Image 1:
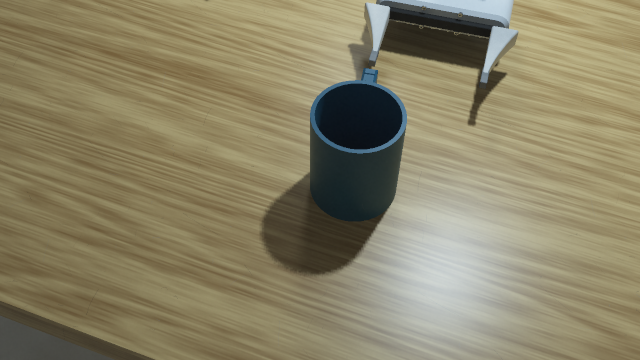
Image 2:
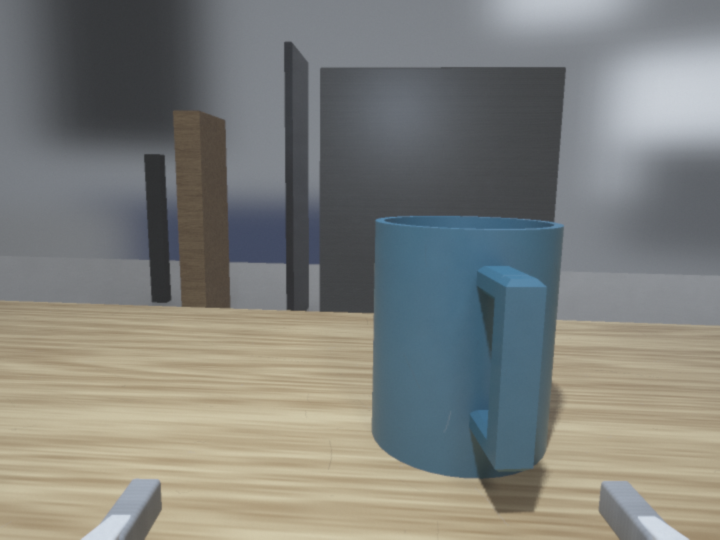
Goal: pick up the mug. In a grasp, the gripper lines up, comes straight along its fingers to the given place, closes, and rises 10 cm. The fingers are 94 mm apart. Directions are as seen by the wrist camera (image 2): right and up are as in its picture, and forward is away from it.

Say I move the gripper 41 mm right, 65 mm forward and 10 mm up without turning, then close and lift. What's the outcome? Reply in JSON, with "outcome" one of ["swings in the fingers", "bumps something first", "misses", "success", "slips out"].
{"outcome": "success"}
